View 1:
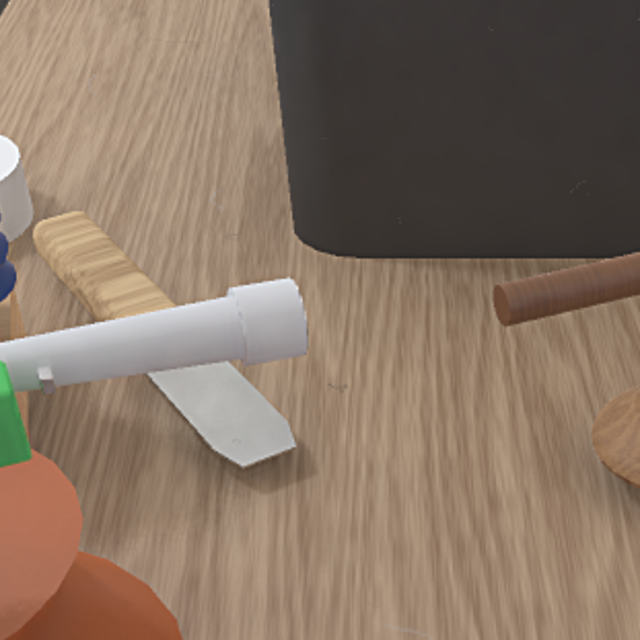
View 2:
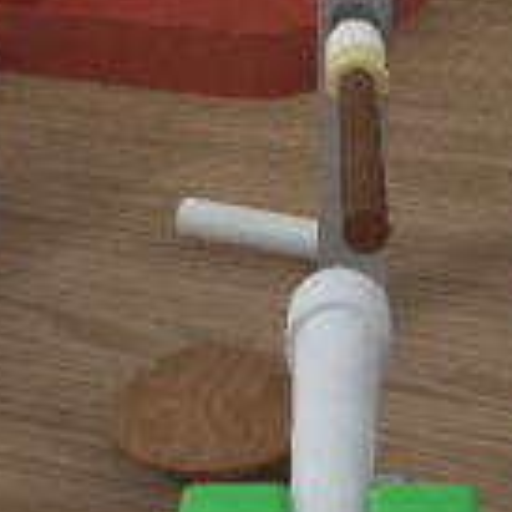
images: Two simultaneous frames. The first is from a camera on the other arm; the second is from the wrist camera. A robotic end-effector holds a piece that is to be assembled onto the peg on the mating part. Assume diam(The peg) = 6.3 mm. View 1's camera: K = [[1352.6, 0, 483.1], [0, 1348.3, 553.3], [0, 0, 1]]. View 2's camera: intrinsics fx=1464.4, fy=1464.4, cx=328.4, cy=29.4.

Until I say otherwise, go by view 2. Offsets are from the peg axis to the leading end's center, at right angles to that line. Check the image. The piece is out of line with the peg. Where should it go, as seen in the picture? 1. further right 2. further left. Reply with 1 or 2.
1

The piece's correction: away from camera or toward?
Away from the camera.

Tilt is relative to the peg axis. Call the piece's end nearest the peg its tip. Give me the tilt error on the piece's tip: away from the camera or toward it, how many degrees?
Away from the camera, 2°
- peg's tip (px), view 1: (501, 305)
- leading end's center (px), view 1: (298, 316)
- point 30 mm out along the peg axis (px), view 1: (306, 351)
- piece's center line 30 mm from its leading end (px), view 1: (81, 354)
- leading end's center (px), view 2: (339, 313)
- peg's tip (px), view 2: (365, 232)
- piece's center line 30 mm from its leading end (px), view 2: (332, 458)
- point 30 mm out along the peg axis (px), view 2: (372, 344)
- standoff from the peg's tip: 29.7 mm
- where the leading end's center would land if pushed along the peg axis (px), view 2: (337, 206)
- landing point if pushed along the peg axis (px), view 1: (491, 273)

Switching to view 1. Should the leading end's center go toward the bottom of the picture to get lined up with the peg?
yes
